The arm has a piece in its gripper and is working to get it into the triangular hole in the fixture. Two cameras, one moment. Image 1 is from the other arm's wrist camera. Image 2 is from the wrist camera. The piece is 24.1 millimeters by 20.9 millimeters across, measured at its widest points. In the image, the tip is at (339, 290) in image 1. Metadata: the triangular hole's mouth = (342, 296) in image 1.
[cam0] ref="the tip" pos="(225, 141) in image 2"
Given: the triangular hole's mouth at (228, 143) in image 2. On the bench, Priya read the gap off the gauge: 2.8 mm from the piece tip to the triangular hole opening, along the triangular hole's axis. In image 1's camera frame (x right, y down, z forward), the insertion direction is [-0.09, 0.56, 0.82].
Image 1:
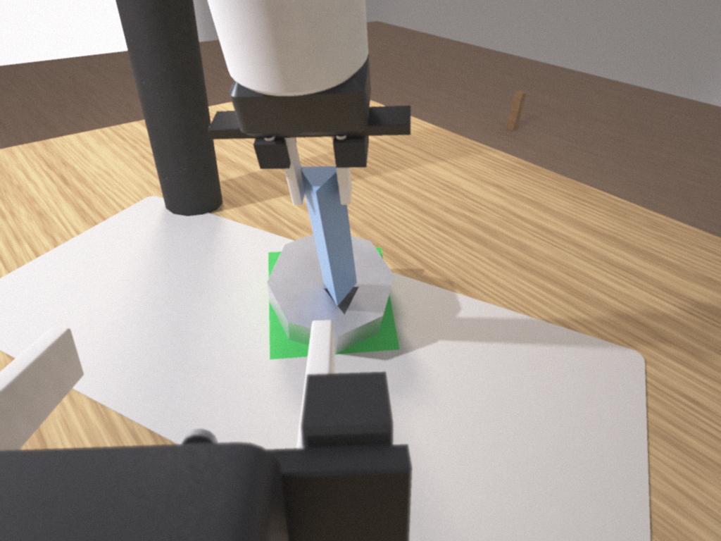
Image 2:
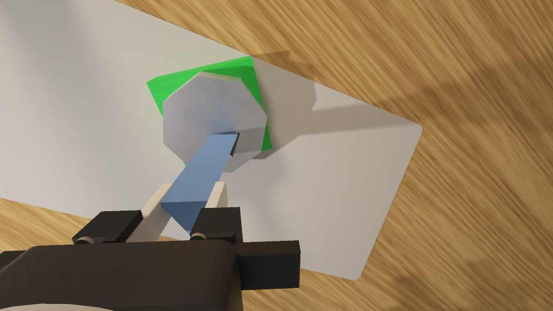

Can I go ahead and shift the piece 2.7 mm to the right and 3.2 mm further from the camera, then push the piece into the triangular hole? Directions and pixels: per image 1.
Not yet. That move goes the wrong way. Tilt the piece's tail end 10° to the right and 5° nearer to the camera, pivoting on its tip. Turn it 11° anticlockwise, as seen from its tail end. Move the piece 2.7 mm to the right and 3.2 mm nearer to the camera. Then slide it straight in.
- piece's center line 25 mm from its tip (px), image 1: (335, 267)
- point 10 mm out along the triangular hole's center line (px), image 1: (343, 289)
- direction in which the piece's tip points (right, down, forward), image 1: [0.07, 0.64, 0.77]
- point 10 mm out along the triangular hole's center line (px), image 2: (228, 148)
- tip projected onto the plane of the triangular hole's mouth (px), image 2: (225, 140)
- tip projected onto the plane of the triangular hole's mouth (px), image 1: (339, 292)
